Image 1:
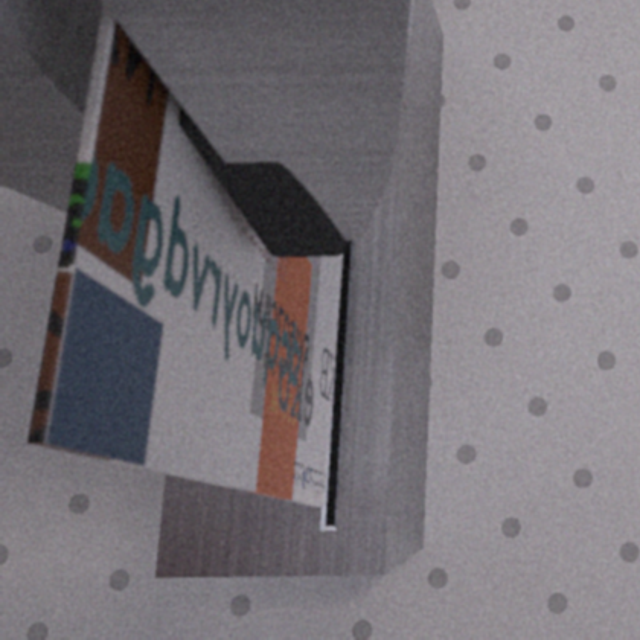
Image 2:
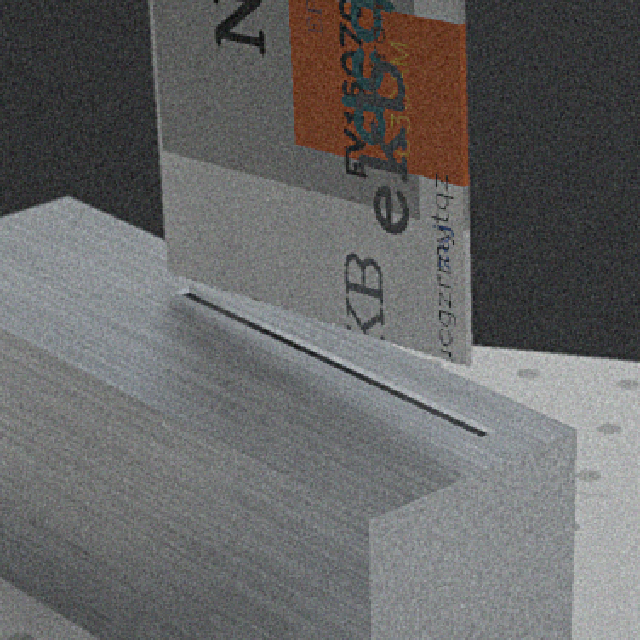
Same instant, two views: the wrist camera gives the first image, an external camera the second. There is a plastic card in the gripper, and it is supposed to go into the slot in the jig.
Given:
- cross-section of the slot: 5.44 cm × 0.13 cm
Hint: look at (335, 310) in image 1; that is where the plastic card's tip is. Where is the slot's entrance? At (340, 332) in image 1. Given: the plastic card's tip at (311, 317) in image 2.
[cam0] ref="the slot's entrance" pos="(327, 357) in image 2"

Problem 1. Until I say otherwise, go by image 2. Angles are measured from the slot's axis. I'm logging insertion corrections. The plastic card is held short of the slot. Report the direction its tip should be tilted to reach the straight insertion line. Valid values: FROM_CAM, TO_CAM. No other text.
FROM_CAM
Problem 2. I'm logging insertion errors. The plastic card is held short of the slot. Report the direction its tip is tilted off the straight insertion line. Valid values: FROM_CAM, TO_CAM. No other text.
TO_CAM
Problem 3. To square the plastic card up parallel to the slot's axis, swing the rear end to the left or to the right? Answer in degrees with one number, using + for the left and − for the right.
-1.1
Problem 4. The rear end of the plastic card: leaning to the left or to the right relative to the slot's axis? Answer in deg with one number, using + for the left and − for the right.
1.1
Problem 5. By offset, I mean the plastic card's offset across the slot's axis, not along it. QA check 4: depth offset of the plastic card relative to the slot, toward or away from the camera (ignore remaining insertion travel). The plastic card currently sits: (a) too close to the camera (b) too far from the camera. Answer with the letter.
b
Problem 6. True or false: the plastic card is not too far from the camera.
False
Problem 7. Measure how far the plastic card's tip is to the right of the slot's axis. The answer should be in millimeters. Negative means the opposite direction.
-2
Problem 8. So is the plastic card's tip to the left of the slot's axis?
yes
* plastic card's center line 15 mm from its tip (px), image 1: (316, 284)
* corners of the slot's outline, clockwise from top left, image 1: (346, 161), (355, 161), (334, 519), (324, 519)
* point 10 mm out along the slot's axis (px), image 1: (324, 324)
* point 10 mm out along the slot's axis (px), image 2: (325, 279)
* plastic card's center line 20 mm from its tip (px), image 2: (304, 151)
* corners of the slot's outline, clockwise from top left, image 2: (185, 294), (193, 291), (484, 428), (475, 431)
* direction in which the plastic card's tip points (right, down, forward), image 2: [0.03, 0.91, 0.41]
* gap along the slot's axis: 4 mm
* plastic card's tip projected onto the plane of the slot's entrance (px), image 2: (312, 350)
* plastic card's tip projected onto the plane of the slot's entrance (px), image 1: (342, 314)
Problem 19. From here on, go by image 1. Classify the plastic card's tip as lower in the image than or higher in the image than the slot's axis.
higher
